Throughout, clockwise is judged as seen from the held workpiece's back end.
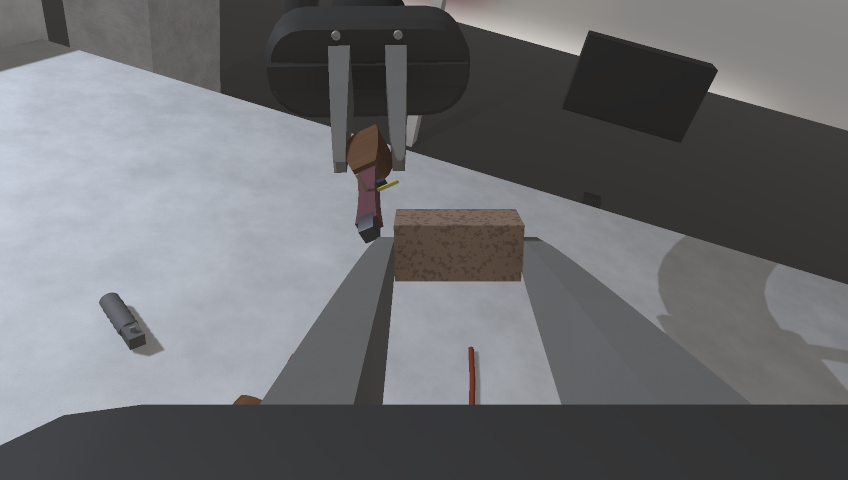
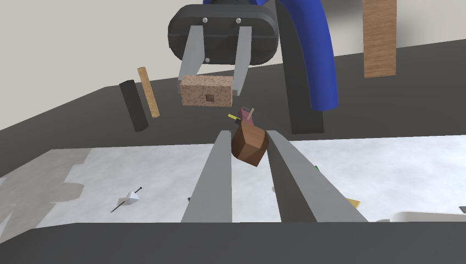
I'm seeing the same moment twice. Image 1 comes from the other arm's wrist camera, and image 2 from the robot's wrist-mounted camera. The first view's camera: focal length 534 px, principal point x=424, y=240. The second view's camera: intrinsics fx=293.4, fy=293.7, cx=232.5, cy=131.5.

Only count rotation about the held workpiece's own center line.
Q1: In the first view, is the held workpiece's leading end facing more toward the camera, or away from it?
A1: Toward

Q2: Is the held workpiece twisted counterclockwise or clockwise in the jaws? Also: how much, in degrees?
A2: 25° clockwise
